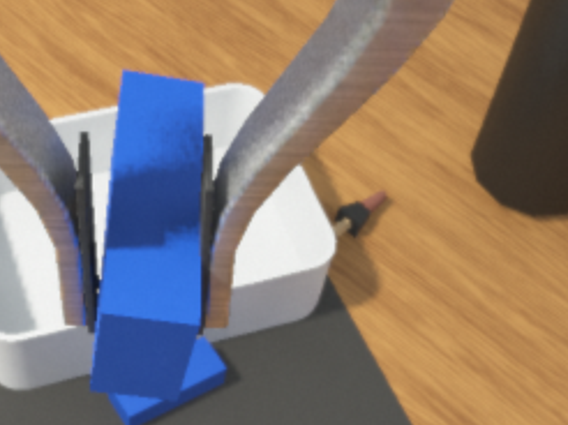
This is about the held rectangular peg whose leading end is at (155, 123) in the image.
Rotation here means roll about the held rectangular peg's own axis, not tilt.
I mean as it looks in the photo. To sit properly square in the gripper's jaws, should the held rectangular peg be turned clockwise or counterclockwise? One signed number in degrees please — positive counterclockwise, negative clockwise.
8
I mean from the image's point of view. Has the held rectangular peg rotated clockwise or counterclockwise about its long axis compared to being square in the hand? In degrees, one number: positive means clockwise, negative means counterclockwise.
8
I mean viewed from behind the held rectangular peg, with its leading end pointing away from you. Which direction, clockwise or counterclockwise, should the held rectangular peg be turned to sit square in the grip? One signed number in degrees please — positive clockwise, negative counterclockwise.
-8
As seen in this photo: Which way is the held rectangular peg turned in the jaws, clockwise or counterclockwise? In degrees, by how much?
clockwise, 8°
